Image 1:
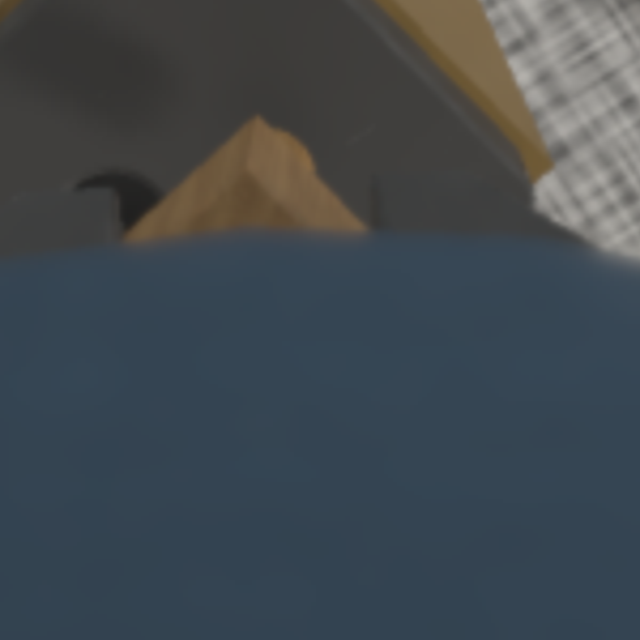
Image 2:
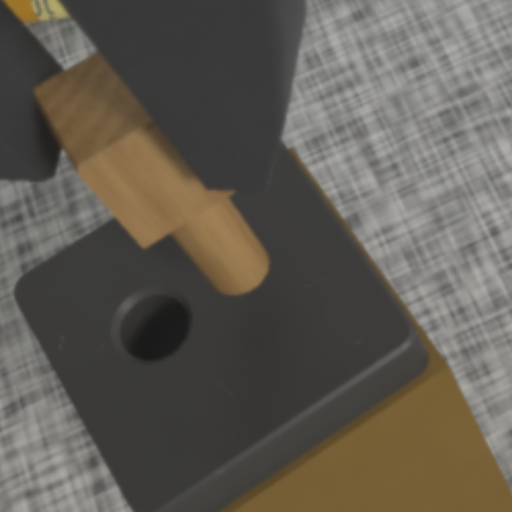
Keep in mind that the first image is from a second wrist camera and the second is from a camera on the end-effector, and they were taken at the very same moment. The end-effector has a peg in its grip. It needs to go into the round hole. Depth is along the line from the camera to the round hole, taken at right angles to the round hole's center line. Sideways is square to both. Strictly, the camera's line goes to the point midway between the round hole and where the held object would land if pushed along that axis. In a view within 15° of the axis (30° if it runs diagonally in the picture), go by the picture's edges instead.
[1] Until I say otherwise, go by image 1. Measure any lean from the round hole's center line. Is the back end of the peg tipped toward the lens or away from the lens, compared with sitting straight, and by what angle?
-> Toward the lens, 4.3°
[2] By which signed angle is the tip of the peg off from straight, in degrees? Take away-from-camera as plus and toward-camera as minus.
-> +4.3°
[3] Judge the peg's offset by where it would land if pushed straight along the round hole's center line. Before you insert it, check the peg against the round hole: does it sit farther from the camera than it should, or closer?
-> Closer
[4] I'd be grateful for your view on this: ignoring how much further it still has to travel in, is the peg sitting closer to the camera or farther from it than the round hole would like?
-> closer
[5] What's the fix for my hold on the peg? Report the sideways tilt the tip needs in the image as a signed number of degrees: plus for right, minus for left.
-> -3.2°
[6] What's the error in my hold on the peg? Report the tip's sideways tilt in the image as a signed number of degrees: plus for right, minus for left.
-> 3.2°
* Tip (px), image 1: (264, 175)
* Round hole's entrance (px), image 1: (111, 230)
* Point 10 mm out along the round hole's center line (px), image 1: (104, 271)
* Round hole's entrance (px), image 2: (151, 324)
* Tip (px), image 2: (238, 267)
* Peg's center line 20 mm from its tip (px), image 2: (171, 178)
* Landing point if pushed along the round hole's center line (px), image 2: (255, 287)
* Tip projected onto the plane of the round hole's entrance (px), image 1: (263, 153)
